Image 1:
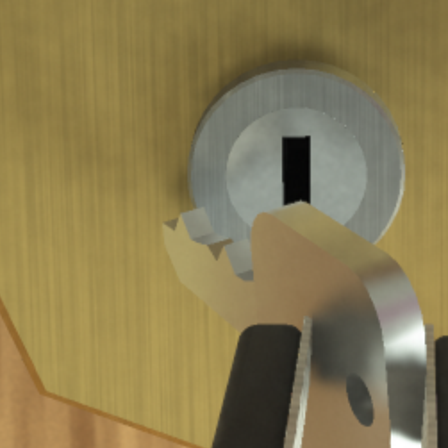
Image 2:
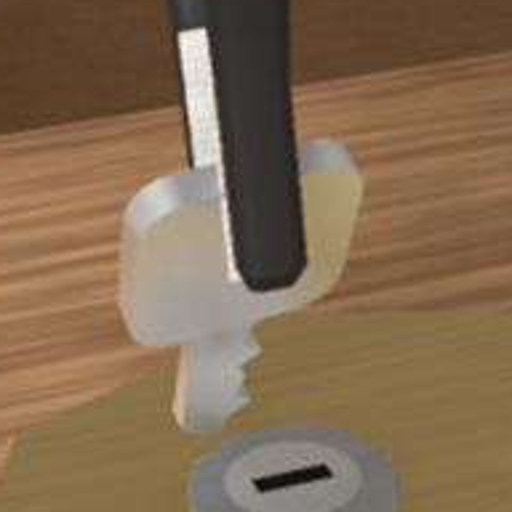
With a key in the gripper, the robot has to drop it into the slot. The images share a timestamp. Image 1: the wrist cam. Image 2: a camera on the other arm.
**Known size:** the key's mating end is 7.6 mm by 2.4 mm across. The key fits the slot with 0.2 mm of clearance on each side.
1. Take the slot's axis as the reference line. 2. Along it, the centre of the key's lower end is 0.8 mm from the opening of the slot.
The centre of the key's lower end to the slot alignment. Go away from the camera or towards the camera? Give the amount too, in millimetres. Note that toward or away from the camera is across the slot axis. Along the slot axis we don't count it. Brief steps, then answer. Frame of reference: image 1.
Image 1: leading end at (174, 230), slot at (296, 175)
Image 2: leading end at (209, 424), slot at (292, 478)
Let g be the gap along the axis, d the offset away from image 1's camera, and s the offset to the right in image 1
s ≈ -10.7 mm
In image 1 it looks 5.6 mm out along the axis: 0.32 g + 0.94 d + 0.11 s = 5.6
In image 2 it looks 5.9 mm out along the axis: 0.83 g - 0.08 d - 0.55 s = 5.9
Solving: g = 0.7 mm, d = 7.0 mm
=> 7.0 mm towards
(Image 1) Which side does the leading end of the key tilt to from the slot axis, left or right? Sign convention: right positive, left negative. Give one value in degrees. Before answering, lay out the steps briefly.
Leading end at (174, 230)
30 mm back along its center line: (328, 351)
If it were straight, that would be at (136, 373)
The difference has a component of 186.8 px right
At about 12.98 px/mm, that's 186.8 / 12.98 = 14.4 mm
Its tail end leans asin(14.4 / 30) = 29° that way, so its leading end points left
=> -29
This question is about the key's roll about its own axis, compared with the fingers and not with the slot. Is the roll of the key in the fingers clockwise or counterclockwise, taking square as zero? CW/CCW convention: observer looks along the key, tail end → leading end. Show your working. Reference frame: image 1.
Across its leading end, its midline runs from (163, 233) to (186, 227)
Square in the fingers, that would run from (163, 231) to (186, 228)
So it's rolled about 9° counterclockwise
=> counterclockwise
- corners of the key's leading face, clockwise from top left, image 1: (162, 222), (185, 216), (187, 238), (164, 244)
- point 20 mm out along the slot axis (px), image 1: (292, 253)
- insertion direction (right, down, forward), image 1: [-0.04, -0.16, 0.99]
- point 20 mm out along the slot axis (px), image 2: (285, 300)
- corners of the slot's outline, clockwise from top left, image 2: (250, 479), (325, 463), (335, 477), (259, 494)
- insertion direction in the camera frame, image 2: [0.07, 0.90, 0.42]
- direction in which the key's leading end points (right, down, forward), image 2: [-0.06, 0.60, 0.80]
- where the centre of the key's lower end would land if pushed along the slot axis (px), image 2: (209, 430)
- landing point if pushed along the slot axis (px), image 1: (175, 227)
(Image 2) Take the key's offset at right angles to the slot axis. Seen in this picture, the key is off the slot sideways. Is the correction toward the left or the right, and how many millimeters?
Toward the right, 8.2 mm
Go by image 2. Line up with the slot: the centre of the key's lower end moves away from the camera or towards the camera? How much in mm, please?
9.8 mm towards
